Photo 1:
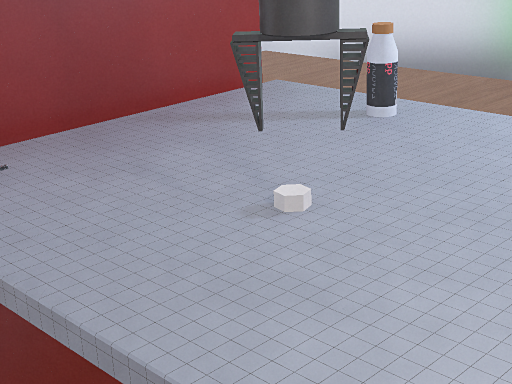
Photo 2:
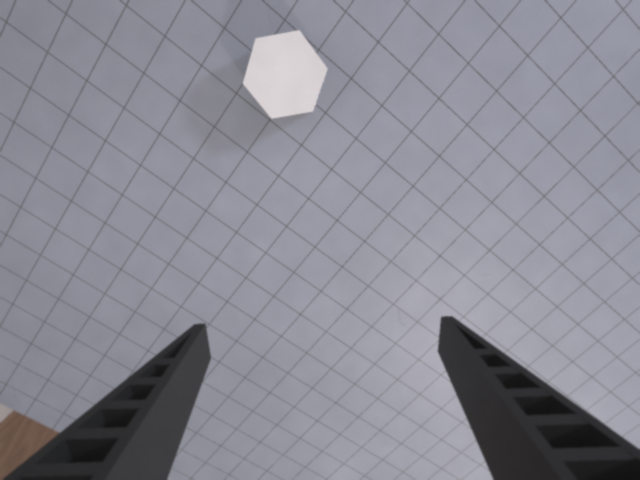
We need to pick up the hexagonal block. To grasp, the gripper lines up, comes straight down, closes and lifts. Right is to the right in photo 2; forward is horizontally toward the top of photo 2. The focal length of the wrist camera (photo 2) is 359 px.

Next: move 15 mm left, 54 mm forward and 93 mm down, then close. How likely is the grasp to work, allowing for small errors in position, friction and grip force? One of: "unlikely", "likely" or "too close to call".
unlikely
